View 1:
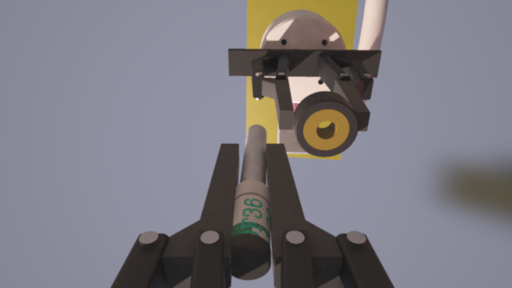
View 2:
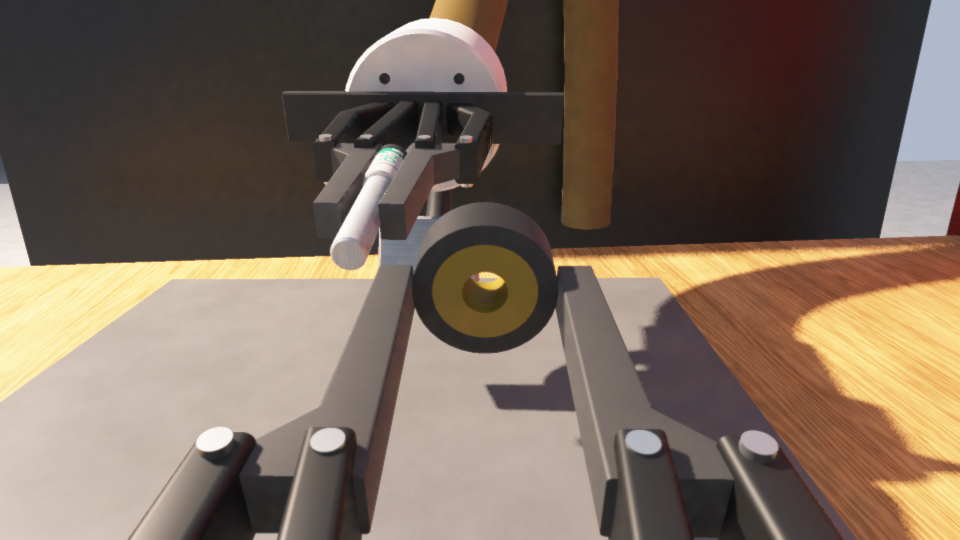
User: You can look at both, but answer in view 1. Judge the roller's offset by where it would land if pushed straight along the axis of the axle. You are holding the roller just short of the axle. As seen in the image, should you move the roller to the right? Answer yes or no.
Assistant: No
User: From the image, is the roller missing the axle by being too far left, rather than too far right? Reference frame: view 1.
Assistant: No
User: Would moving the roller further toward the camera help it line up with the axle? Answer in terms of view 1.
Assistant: Yes
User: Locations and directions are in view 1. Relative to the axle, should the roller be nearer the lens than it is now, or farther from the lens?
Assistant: Nearer
